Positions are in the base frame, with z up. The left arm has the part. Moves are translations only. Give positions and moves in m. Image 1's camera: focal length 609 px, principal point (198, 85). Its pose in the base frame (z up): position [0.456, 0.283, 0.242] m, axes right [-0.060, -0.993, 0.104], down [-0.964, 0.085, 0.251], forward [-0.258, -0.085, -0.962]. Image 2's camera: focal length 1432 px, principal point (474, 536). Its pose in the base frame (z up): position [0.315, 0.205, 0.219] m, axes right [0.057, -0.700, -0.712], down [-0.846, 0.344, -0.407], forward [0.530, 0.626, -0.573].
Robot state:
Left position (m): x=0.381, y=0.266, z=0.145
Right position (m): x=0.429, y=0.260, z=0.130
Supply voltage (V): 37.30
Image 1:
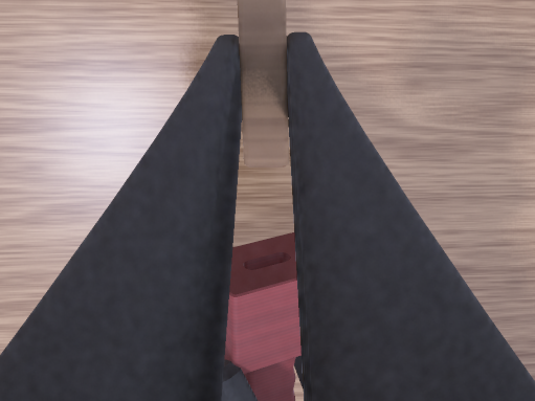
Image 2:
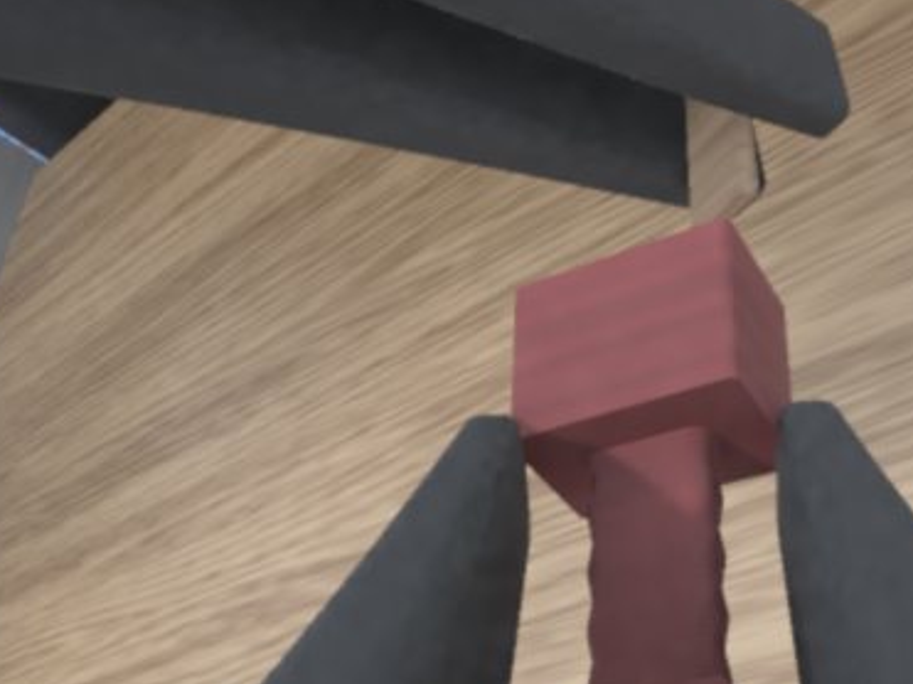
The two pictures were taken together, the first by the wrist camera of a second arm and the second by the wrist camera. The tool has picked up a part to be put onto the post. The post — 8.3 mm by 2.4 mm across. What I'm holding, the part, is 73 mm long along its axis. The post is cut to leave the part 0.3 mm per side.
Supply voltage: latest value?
37.30 V
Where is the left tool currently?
x=0.381, y=0.266, z=0.145
